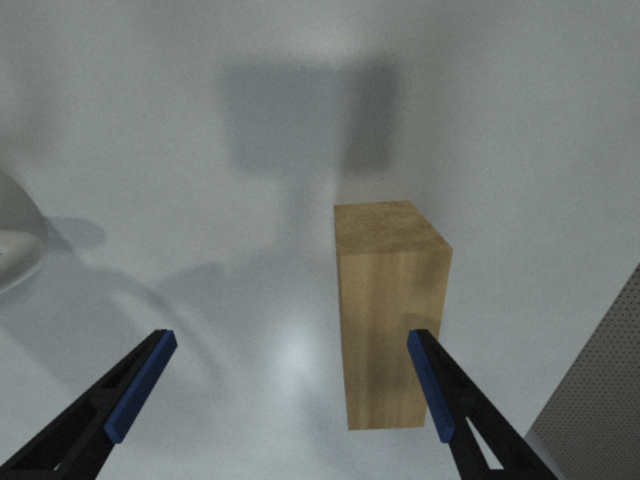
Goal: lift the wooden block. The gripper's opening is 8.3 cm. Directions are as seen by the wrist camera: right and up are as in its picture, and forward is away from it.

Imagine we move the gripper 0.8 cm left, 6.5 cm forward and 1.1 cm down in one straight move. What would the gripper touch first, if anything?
The wooden block
